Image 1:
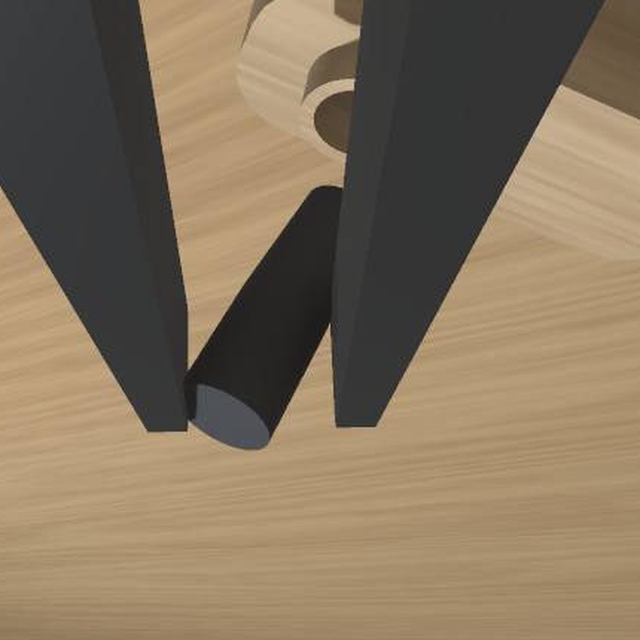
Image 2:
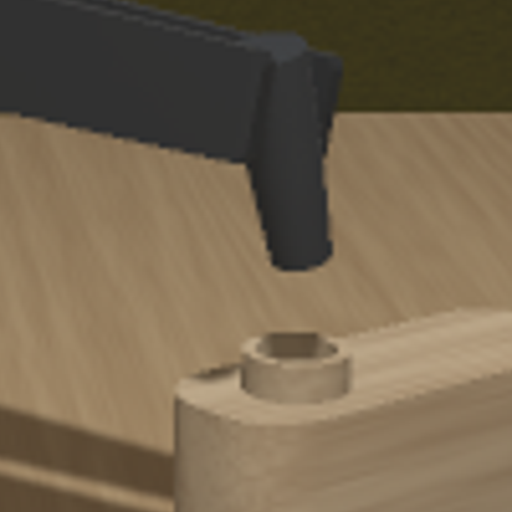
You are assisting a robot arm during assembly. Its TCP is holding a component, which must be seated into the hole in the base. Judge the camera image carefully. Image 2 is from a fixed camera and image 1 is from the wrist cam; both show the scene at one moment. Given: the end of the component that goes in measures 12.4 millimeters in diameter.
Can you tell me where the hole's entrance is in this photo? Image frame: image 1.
[359, 124]
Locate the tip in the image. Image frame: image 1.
[339, 213]
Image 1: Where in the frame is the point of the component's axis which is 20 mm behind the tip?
[277, 321]
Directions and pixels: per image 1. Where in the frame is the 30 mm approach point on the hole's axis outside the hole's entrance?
[322, 302]
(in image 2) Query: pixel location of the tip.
[301, 257]
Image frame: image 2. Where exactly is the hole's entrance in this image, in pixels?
[297, 348]
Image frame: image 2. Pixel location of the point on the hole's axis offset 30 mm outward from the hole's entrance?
[303, 167]
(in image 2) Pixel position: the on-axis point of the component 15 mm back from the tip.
[286, 172]
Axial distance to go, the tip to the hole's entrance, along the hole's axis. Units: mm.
15.3 mm
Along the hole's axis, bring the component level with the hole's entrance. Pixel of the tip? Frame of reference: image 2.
[298, 349]
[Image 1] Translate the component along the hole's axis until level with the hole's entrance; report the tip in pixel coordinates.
[357, 126]
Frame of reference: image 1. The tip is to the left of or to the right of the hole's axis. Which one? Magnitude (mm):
0.2 mm left
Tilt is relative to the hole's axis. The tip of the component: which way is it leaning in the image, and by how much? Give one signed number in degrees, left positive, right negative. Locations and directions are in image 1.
-15°
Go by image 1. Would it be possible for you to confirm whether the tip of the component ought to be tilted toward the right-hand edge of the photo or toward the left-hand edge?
It ought to be tilted toward the left-hand edge.
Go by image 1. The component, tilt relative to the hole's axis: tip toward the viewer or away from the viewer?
Away
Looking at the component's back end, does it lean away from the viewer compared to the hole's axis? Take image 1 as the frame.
No
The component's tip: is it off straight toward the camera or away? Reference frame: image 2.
Away, by 11°.
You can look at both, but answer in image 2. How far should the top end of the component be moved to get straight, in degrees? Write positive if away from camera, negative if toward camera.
+11°
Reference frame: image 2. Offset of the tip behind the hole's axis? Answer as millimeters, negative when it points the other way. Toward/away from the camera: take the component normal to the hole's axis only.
-0.3
